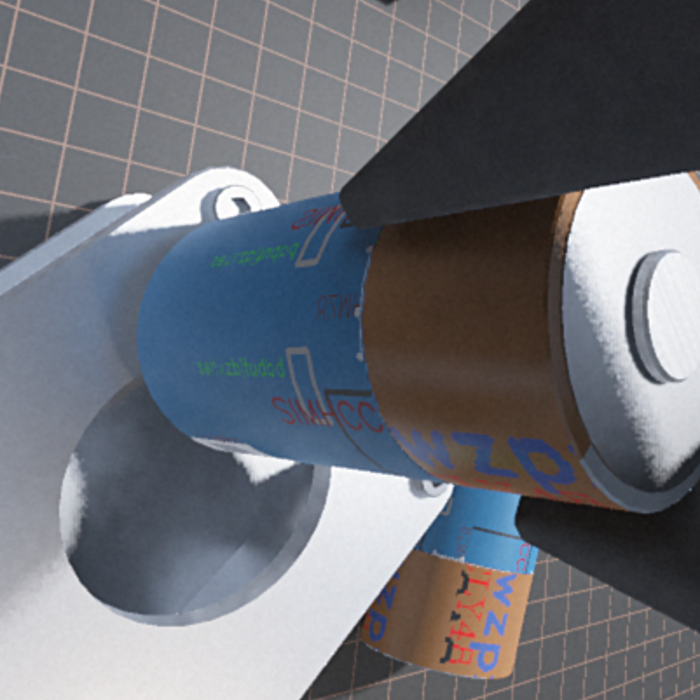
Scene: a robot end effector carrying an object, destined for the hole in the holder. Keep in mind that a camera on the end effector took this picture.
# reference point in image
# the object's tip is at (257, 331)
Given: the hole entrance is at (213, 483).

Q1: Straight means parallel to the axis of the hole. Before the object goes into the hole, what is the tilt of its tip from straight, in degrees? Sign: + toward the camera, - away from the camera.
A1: +5°

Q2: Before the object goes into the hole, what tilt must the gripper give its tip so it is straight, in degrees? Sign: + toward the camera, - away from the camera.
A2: -5°

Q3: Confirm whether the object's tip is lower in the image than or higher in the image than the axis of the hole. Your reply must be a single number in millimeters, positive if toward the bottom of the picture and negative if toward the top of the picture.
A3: -16.6

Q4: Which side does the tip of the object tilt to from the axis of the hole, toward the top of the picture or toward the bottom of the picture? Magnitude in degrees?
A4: down, 3°

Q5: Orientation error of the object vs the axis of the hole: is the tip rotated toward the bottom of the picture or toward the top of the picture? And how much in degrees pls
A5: down, 3°
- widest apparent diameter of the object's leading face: 238 px
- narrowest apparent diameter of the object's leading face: 216 px
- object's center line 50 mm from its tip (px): (662, 315)
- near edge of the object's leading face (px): (140, 299)
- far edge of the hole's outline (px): (328, 494)
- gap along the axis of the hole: 2.7 mm
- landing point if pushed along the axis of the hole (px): (246, 331)
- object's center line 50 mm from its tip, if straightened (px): (624, 338)
